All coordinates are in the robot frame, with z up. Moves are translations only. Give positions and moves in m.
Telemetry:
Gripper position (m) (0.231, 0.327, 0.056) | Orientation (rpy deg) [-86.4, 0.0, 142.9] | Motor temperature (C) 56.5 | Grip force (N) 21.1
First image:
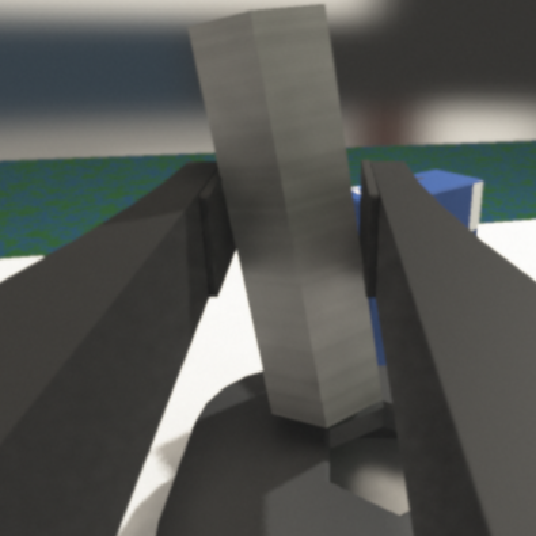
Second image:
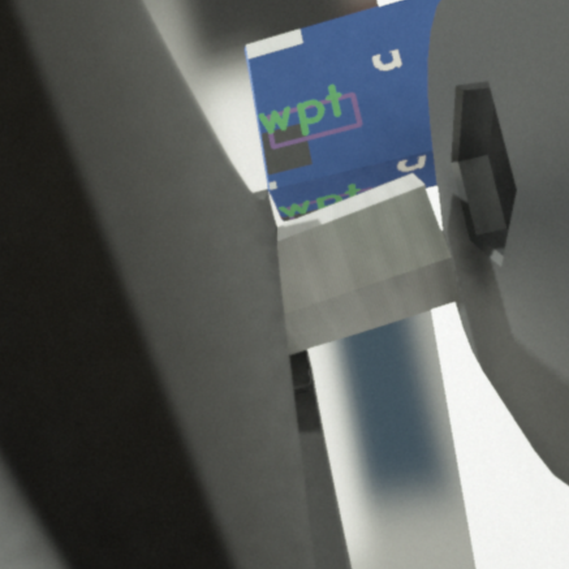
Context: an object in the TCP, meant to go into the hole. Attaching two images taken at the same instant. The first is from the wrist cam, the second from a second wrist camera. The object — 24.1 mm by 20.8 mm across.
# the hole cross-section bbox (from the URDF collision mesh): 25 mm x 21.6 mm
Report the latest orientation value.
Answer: [-86.4, 0.0, 142.9]
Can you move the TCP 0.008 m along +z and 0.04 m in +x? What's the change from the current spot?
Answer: (0.040, 0.000, 0.008)
